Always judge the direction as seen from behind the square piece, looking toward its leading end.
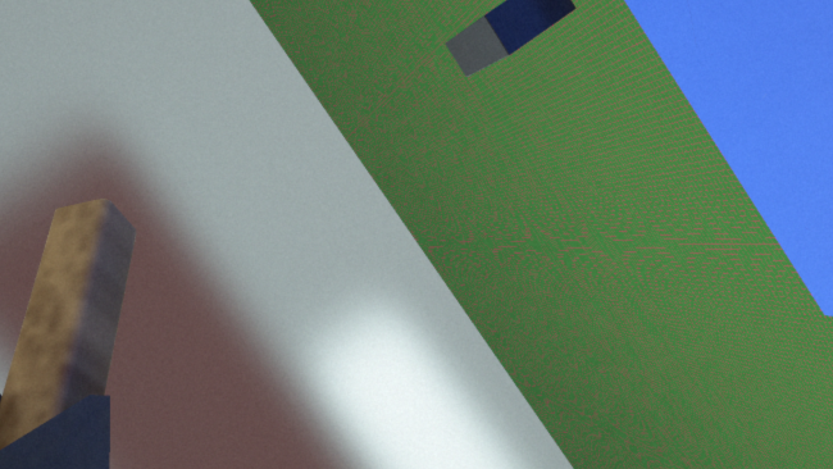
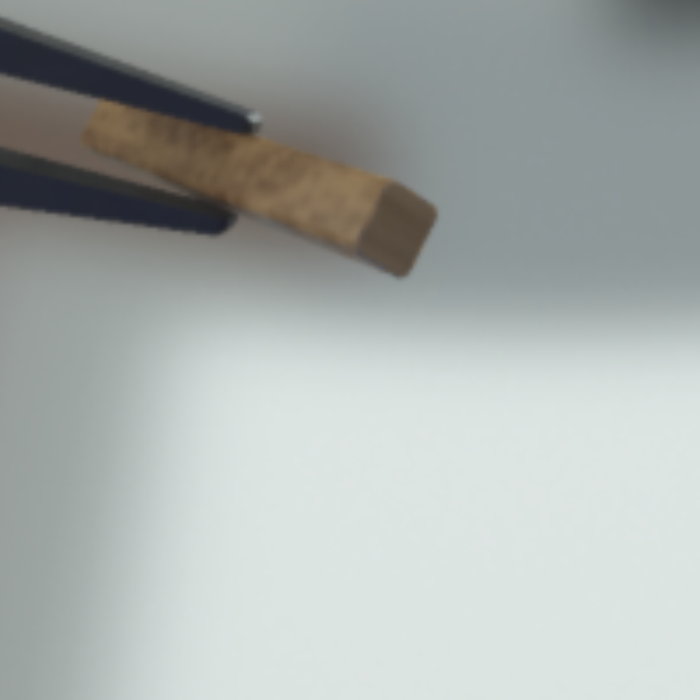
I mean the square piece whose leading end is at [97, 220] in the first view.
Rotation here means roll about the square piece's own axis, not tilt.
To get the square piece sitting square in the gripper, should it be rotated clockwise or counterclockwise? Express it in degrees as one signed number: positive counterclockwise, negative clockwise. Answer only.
-18
